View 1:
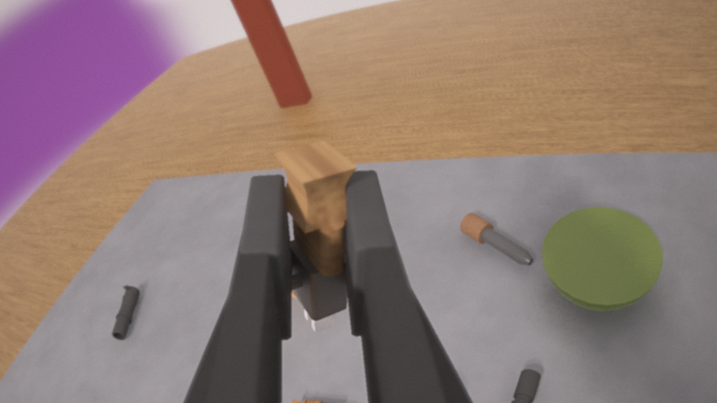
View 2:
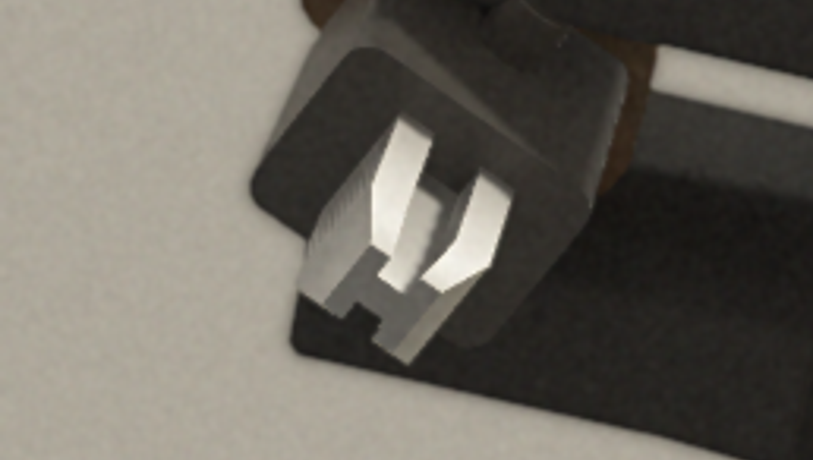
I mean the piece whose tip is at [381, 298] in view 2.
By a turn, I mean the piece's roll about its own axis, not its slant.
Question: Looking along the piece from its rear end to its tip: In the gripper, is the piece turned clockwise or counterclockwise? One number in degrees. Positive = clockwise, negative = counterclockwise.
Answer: -25
